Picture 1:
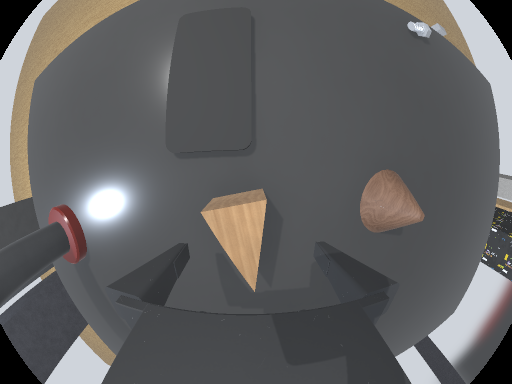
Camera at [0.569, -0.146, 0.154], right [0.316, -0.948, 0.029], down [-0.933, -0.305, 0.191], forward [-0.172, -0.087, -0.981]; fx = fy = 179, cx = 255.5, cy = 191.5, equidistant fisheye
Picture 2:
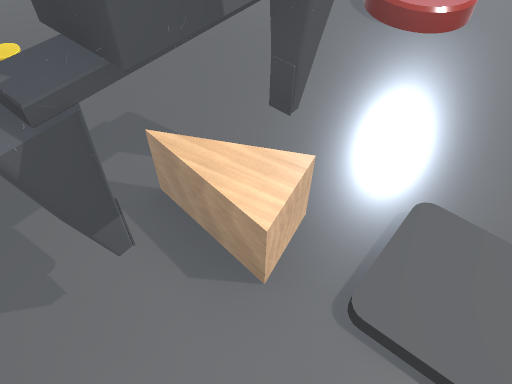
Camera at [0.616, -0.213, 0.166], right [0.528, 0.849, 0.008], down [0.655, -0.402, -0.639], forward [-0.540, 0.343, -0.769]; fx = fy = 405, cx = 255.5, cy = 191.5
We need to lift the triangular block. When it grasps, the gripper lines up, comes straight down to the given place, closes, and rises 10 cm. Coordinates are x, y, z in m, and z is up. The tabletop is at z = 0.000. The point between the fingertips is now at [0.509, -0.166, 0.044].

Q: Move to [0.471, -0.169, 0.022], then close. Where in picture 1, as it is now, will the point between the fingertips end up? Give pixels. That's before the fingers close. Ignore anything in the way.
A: [241, 273]

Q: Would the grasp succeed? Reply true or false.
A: true

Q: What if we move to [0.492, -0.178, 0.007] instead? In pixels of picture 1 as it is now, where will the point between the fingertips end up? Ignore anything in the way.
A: [258, 249]

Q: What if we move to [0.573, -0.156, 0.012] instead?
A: [264, 157]

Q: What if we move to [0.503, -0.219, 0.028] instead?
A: [308, 262]

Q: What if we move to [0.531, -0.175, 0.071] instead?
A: [280, 246]

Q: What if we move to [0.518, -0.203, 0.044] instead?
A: [303, 253]

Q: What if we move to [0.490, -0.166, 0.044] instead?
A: [244, 271]

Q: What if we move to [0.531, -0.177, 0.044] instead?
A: [277, 228]
